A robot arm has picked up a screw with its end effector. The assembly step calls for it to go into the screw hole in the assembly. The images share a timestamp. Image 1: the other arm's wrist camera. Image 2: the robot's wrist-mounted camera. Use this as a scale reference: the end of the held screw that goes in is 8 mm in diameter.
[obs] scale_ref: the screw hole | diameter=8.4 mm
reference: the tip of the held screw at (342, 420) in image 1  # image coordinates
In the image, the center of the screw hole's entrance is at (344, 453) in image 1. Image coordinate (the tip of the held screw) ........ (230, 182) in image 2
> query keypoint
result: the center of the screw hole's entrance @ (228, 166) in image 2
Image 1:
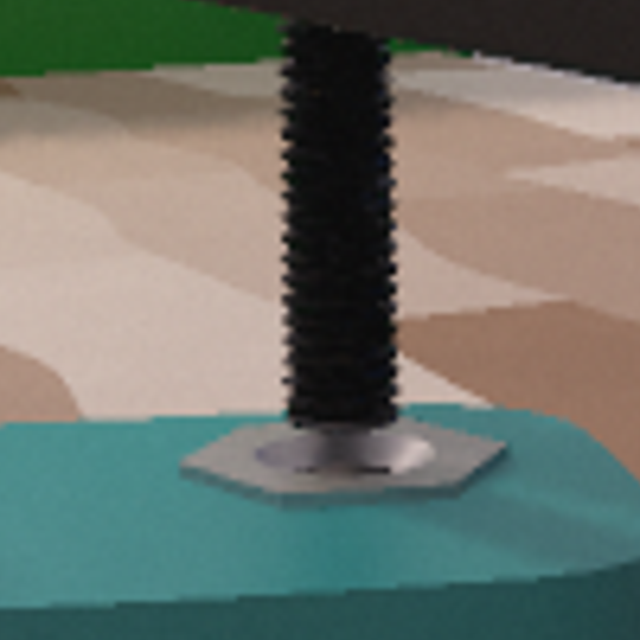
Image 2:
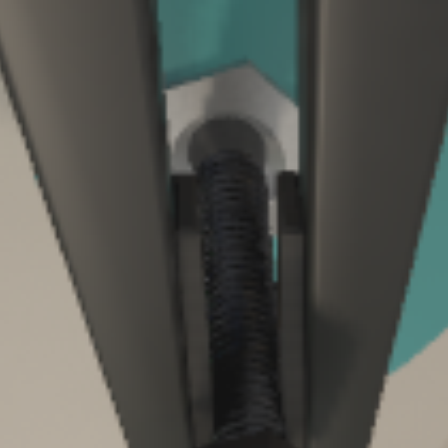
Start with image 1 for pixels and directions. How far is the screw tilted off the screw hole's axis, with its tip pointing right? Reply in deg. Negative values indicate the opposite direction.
0
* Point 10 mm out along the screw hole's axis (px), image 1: (342, 306)
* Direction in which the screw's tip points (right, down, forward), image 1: [0.03, 1.00, 0.08]
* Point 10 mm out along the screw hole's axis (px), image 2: (233, 233)
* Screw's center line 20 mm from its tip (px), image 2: (240, 320)
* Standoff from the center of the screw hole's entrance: 2 mm
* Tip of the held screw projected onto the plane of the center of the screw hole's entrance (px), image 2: (229, 167)
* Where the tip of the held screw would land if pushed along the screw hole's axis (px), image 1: (342, 453)
